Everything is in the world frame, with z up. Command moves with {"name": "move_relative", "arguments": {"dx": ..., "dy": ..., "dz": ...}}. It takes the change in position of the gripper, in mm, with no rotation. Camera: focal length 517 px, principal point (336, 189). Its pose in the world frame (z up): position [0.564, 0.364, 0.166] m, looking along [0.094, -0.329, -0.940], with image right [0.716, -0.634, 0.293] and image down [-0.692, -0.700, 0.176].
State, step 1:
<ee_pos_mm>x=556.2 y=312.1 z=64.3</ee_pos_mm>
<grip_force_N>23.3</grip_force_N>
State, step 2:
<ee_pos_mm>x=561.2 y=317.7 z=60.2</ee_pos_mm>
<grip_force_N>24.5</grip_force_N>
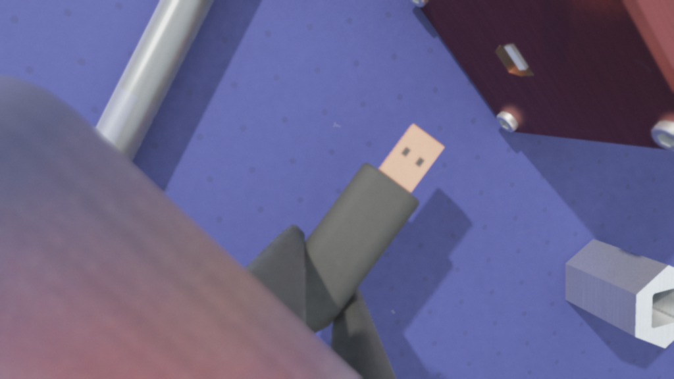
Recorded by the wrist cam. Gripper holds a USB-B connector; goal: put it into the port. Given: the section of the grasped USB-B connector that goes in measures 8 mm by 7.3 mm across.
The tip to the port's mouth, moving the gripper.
{"name": "move_relative", "arguments": {"dx": 25.4, "dy": -1.4, "dz": 0.1}}

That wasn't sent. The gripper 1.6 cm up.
{"name": "move_relative", "arguments": {"dx": 0.0, "dy": 0.0, "dz": 16.0}}
